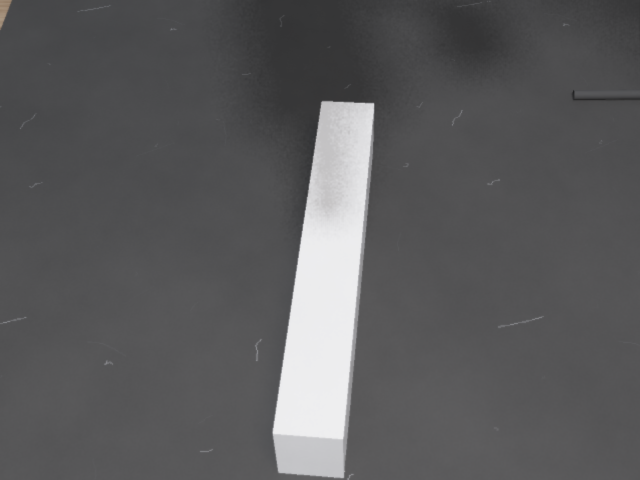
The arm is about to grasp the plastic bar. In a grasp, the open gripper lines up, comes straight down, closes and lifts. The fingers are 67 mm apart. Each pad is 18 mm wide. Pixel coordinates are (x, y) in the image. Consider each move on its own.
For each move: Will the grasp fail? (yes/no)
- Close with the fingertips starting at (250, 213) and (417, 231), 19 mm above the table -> no
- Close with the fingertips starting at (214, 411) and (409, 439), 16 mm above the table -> no
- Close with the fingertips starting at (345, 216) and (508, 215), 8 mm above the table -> yes
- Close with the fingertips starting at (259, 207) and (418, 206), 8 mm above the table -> no
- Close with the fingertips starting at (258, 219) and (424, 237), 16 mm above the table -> no
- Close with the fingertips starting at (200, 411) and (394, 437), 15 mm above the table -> no
